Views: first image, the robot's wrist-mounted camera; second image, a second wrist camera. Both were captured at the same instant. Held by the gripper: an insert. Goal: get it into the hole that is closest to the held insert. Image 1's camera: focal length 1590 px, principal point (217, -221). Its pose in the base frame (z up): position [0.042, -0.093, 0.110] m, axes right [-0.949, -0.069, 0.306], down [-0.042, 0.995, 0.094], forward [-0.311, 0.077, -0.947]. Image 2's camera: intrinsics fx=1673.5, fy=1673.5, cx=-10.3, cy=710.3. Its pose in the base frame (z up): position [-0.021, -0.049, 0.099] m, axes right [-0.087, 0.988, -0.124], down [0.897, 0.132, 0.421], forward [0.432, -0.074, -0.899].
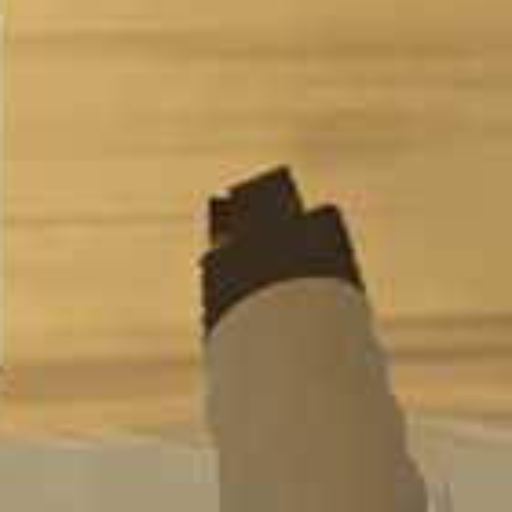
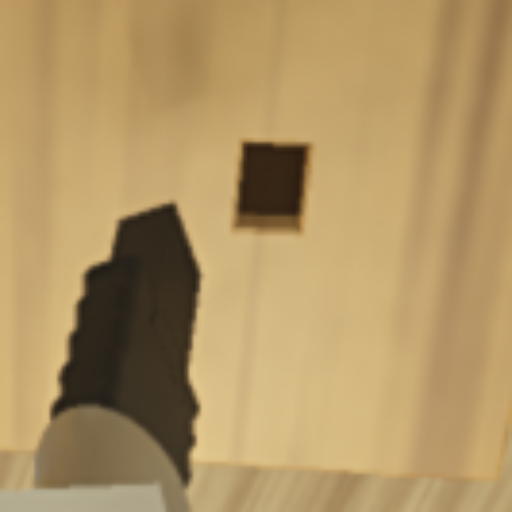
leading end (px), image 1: (266, 195)
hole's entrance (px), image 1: (241, 222)
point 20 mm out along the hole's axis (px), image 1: (271, 320)
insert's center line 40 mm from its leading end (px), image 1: (303, 431)
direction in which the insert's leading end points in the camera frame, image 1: [-0.02, -0.06, 1.00]
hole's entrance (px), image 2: (271, 188)
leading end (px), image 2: (160, 245)
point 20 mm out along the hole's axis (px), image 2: (273, 313)
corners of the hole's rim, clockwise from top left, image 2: (243, 143), (309, 146), (299, 231), (235, 228)
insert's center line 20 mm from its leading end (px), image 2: (129, 419)
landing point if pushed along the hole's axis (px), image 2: (169, 176)
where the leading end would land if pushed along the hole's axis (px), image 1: (248, 146)

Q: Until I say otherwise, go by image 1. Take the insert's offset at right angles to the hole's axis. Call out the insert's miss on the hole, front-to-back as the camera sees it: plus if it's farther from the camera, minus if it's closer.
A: -6.3 mm

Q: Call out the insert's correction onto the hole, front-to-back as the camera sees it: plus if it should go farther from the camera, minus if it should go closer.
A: +6.3 mm

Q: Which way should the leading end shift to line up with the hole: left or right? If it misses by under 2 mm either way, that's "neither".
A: left

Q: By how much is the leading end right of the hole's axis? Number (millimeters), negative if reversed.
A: +2.7

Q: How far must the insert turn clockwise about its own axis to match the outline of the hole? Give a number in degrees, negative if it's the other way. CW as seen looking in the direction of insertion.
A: +23

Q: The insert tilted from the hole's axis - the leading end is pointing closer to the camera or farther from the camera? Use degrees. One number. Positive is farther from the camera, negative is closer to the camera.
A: +3

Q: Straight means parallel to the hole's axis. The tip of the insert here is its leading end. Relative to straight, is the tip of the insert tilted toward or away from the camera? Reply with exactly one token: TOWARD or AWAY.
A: AWAY

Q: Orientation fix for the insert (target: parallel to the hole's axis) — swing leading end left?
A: yes

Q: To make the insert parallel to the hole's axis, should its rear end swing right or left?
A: right
